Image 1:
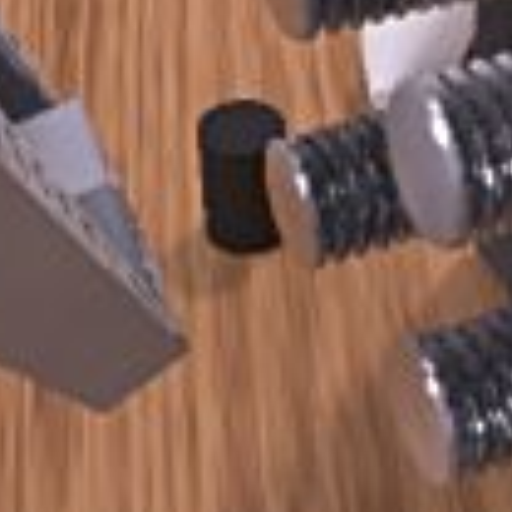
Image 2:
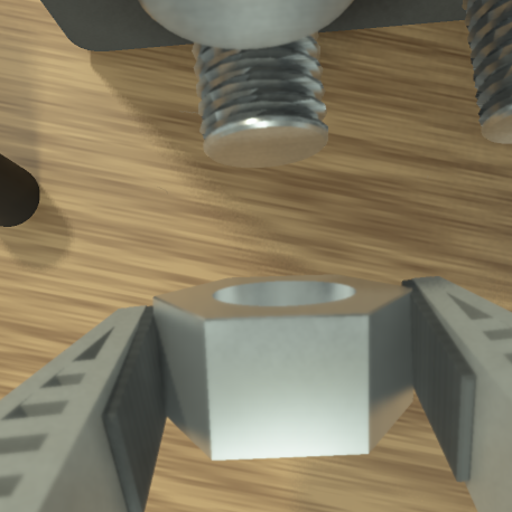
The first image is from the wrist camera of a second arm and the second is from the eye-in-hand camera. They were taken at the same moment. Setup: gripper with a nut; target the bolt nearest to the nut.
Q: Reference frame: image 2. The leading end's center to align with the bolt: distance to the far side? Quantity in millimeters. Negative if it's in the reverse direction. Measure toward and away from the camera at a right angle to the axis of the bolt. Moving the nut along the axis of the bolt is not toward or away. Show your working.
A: Image 2: leading end at (284, 291), bolt at (266, 149)
Image 1: leading end at (133, 223), bolt at (288, 206)
Let g be the gap along the axis, d the offset away from image 2's camera, and s the offset to the right in image 2
s ≈ 0.5 mm
In image 2 it looks 23.7 mm out along the axis: 0.94 g + 0.33 d = 23.7
In image 1 it looks -4.1 mm across the axis (down is positive): 0.75 d + 0.66 s = -4.1
Solving: g = 27.3 mm, d = -5.9 mm
Final answer: 5.9

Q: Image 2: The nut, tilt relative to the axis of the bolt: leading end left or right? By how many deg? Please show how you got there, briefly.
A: Leading end at (284, 291)
20 mm back along its center line: (287, 403)
If it were straight, that would be at (296, 410)
The difference has a component of 8.3 px left
At about 5.85 px/mm, that's 8.3 / 5.85 = 1.4 mm
Its back end leans asin(1.4 / 20) = 4° that way, so its leading end points right
Final answer: right, 4°

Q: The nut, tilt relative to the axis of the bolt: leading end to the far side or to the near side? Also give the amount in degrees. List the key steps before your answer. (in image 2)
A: If it were straight, the nut would be seen about 85° from end-on
It's seen about 100° from end-on
Its back end leans 100 - 85 = 15° to the far side, so its leading end points to the near side
Final answer: near side, 15°
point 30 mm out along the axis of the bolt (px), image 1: (119, 253)
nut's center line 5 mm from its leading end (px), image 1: (105, 235)
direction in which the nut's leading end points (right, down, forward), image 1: [0.90, -0.39, 0.20]
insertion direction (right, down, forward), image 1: [0.88, -0.24, 0.41]
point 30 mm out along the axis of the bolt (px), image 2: (283, 310)
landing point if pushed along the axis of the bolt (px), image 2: (268, 137)
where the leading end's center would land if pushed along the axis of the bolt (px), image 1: (287, 181)

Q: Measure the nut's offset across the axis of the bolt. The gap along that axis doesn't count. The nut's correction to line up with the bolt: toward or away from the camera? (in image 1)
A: Away

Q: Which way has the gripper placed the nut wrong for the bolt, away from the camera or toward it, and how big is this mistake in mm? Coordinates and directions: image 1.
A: Toward the camera, 4.2 mm.
